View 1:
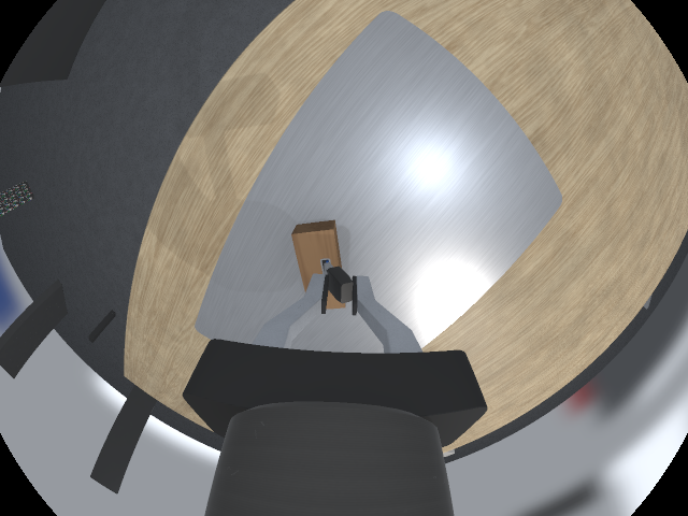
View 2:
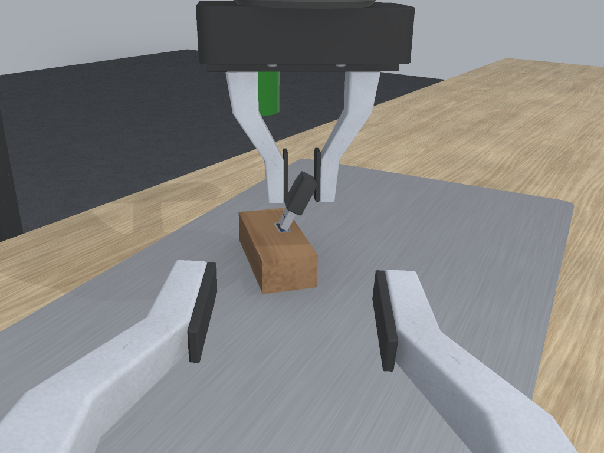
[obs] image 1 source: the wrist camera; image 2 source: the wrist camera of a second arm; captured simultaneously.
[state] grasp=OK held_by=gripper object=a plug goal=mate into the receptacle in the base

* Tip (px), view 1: (326, 269)
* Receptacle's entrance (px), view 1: (326, 267)
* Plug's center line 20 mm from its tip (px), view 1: (338, 283)
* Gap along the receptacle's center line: 1 mm
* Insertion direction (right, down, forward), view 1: [0.01, -0.47, 0.88]
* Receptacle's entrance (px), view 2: (282, 227)
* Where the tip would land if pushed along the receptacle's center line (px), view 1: (326, 269)
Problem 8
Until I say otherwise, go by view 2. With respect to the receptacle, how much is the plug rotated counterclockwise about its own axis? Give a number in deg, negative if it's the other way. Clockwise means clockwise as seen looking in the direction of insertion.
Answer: -10
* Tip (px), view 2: (282, 226)
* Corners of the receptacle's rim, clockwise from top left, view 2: (275, 223), (283, 222), (289, 231), (280, 231)
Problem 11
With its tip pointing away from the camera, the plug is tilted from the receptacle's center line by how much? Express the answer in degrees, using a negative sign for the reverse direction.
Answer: -5
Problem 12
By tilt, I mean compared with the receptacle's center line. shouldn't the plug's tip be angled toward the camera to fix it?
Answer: no
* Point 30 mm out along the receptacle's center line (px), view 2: (282, 178)
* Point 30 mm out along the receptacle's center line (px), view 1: (322, 291)
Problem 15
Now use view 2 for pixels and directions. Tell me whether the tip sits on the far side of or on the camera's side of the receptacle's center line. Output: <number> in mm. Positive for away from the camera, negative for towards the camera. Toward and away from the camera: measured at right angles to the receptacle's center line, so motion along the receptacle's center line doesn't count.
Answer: -1
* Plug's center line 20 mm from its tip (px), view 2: (298, 196)
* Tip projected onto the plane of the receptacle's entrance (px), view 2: (282, 228)
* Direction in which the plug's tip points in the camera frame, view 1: [-0.45, -0.40, 0.80]
